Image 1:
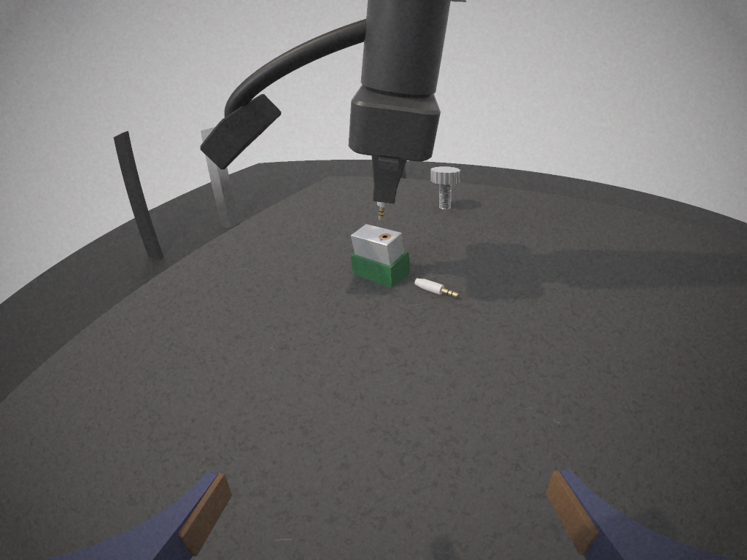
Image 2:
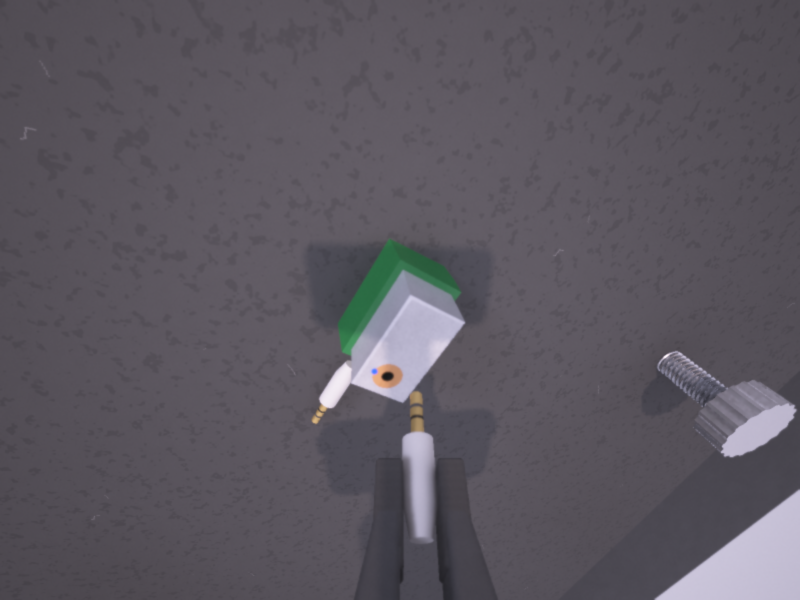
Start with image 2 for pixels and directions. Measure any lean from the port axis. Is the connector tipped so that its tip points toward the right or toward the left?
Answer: Its tip points toward the right.
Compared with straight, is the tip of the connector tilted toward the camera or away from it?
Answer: The tip is tilted 14° toward the camera.
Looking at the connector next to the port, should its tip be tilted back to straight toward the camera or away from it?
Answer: Its tip should be tilted back away from the camera.
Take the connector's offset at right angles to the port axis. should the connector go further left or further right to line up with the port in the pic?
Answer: further left
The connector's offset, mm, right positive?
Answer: 7.8 mm
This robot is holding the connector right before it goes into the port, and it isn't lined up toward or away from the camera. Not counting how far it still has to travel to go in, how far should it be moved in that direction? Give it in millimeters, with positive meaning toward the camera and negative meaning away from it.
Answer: -1.6 mm
